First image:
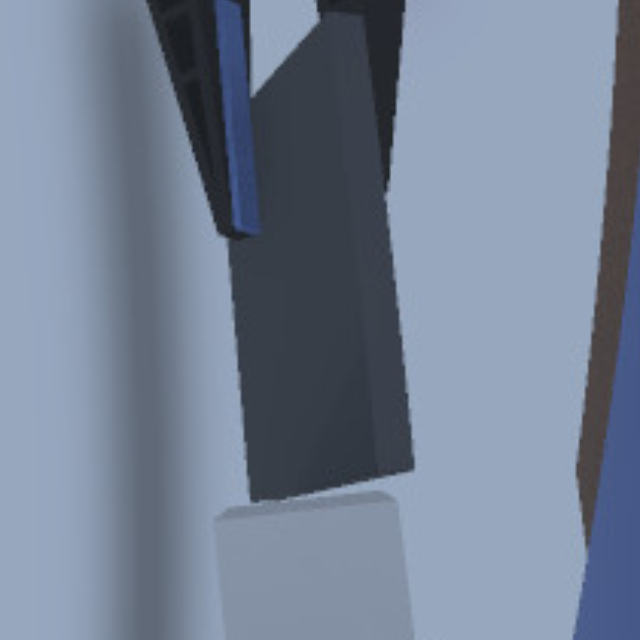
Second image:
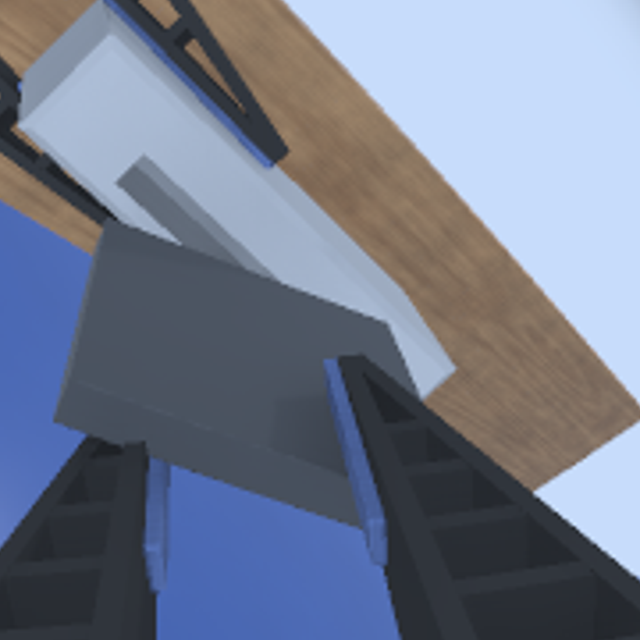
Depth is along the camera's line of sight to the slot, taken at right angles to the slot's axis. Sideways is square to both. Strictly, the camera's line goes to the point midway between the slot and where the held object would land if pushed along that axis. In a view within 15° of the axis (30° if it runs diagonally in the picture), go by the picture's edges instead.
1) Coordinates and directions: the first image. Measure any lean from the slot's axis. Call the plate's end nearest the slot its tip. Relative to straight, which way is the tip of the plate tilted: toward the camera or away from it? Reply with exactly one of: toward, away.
away
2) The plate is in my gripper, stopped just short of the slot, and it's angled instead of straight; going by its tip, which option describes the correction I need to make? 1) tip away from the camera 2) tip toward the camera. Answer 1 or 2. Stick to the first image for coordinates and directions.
2
